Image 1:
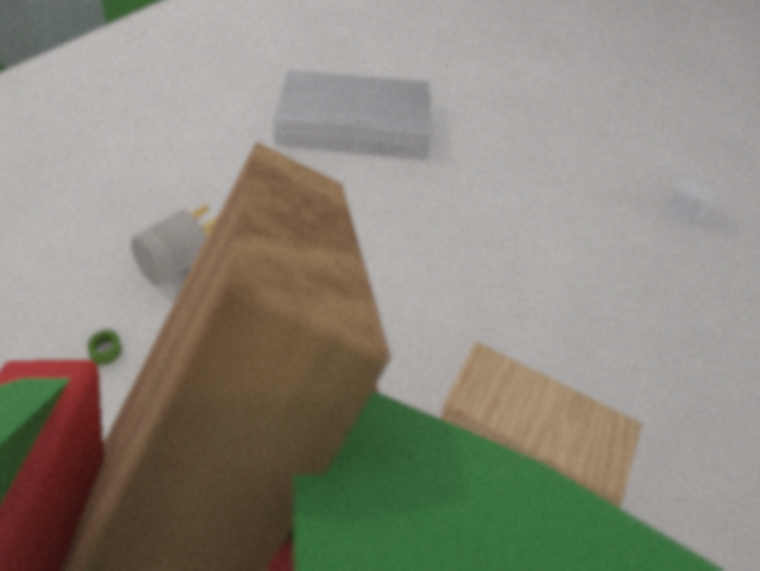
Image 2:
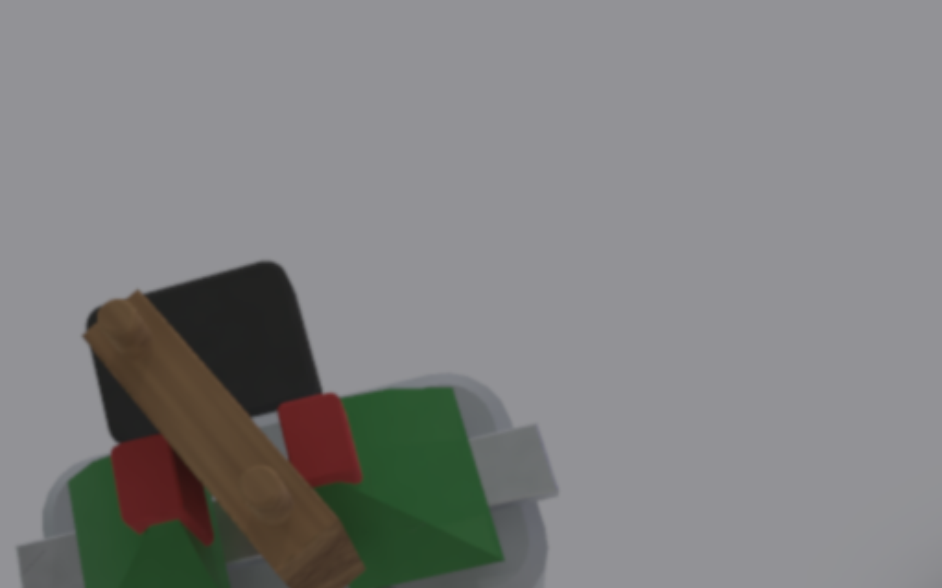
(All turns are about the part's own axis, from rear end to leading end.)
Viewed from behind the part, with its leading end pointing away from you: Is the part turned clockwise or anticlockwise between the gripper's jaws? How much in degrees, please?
27.2° clockwise
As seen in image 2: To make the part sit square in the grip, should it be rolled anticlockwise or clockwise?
clockwise
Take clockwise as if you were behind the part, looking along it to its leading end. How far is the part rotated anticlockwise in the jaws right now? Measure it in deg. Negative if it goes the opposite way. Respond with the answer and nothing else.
-27.2
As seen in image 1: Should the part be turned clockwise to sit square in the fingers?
no
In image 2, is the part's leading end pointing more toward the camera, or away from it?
toward
